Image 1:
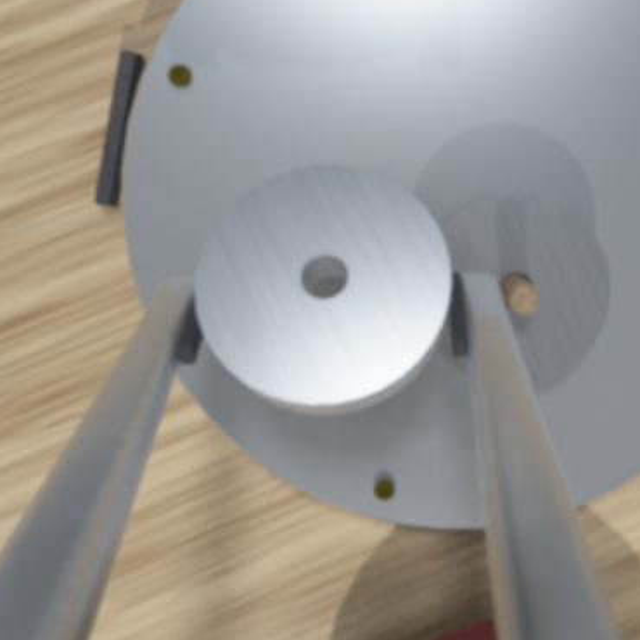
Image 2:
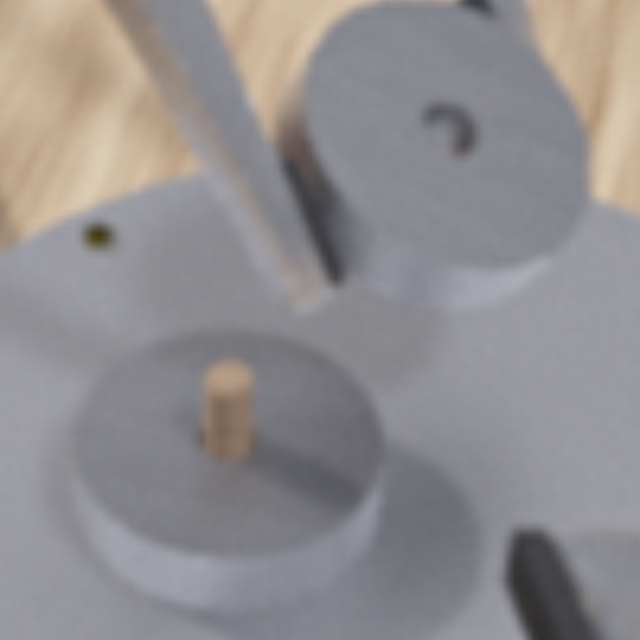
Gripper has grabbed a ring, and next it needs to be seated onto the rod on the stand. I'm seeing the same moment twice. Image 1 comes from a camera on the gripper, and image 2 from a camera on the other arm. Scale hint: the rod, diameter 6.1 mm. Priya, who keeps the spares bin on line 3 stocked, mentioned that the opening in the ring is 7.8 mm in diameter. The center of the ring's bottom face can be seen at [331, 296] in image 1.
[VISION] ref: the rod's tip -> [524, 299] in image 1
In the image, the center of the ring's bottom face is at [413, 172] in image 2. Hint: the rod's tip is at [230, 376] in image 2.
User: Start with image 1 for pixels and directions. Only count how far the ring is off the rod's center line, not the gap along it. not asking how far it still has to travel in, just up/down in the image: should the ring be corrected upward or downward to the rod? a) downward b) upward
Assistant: a

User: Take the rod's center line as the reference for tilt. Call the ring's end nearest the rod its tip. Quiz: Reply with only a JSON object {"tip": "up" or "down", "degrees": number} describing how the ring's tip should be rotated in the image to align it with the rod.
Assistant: {"tip": "up", "degrees": 26}

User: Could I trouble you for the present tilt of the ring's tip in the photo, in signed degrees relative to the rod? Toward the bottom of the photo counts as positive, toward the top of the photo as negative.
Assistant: +26°

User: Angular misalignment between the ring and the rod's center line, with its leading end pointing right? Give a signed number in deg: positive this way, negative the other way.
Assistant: 1
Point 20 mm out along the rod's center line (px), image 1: [543, 316]
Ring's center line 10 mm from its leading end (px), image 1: [325, 277]
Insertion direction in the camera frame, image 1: [-0.10, -0.07, 0.99]
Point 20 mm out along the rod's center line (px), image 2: [233, 261]
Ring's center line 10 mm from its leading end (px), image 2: [448, 131]
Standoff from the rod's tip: 11.0 mm
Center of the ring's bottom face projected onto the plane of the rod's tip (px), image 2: [407, 234]
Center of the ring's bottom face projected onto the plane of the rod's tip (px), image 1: [337, 288]

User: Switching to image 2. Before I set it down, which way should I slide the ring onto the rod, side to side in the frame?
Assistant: Left

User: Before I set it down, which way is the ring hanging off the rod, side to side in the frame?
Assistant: Right
